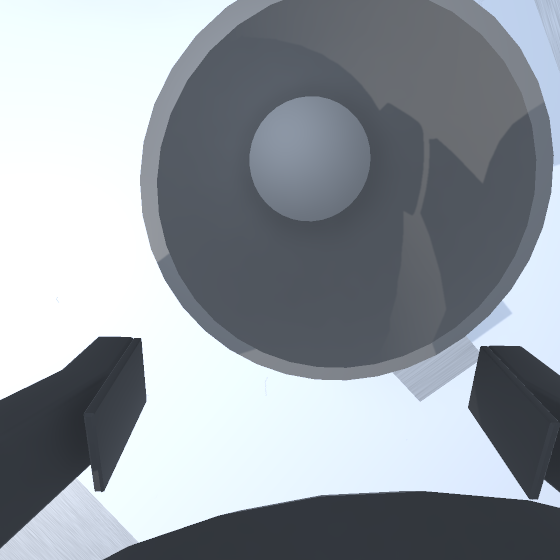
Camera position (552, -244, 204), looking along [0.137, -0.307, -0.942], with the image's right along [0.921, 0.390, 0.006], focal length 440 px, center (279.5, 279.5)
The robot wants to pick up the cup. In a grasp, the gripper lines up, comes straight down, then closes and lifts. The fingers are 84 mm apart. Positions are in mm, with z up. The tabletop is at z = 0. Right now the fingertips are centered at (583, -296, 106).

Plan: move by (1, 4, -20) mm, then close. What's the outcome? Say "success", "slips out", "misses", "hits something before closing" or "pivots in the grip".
slips out

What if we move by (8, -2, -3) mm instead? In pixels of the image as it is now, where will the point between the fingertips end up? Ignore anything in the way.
(332, 384)

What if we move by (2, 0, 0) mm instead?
(318, 376)

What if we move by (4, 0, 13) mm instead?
(331, 410)

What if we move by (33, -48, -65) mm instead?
(324, 407)
